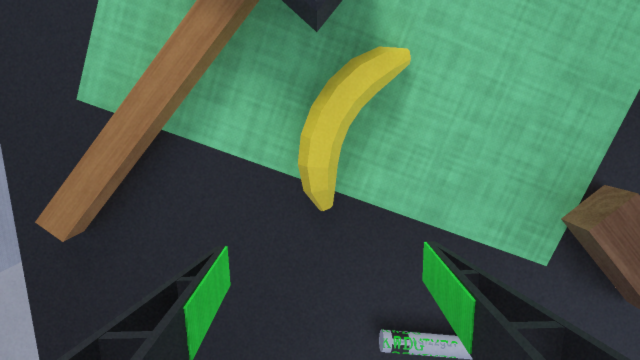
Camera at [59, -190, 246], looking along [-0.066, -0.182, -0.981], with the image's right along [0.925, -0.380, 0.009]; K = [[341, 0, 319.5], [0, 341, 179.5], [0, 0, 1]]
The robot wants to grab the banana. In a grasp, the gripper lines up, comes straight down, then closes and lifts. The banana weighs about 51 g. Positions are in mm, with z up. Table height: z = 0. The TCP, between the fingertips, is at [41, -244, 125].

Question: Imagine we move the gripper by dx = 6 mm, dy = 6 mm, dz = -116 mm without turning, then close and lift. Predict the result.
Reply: It's held firmly, and lifts cleanly.

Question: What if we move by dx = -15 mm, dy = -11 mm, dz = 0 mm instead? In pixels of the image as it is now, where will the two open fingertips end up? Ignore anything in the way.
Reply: [206, 304] and [396, 299]

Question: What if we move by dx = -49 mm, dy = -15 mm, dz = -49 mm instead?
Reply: [180, 281] and [317, 278]
